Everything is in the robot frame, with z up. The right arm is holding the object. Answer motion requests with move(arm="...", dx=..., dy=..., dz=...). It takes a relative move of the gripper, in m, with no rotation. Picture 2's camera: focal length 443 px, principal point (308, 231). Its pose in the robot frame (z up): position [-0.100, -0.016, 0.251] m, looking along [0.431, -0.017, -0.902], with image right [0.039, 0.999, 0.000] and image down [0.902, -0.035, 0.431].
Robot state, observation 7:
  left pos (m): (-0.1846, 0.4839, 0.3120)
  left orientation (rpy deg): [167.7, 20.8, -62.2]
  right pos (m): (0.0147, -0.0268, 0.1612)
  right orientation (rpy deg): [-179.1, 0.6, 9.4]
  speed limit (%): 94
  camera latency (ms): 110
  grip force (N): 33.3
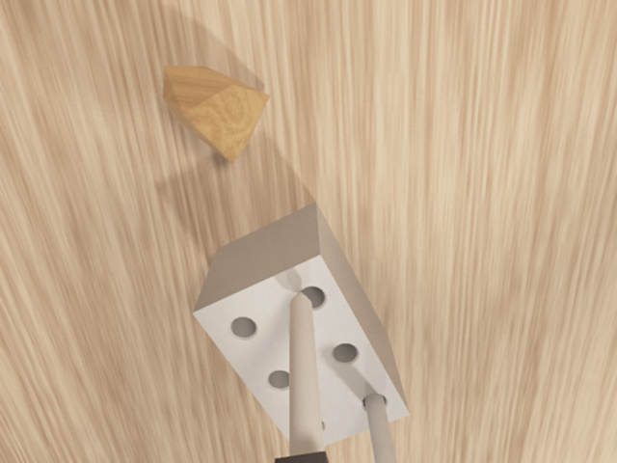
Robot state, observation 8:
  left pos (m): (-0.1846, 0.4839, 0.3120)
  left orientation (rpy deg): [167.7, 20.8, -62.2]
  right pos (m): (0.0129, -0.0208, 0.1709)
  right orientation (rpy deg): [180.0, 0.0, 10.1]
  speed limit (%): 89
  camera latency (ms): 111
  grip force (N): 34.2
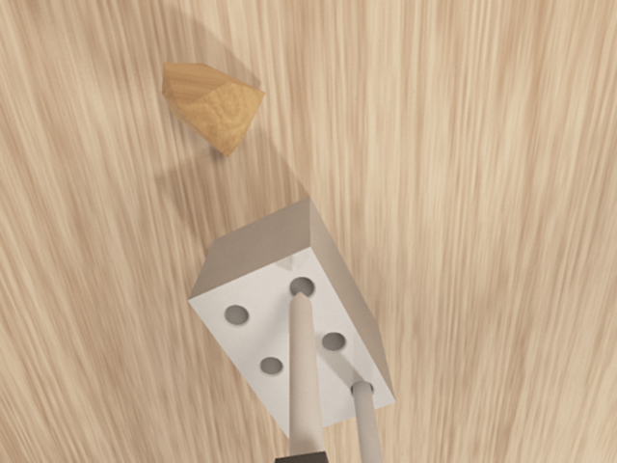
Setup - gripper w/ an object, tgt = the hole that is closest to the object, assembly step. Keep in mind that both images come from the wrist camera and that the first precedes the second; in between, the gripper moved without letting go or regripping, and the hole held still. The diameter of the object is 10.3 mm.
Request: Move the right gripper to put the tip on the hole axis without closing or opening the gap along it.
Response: move(arm="right", dx=0.0041, dy=0.0006, dz=0.0000)
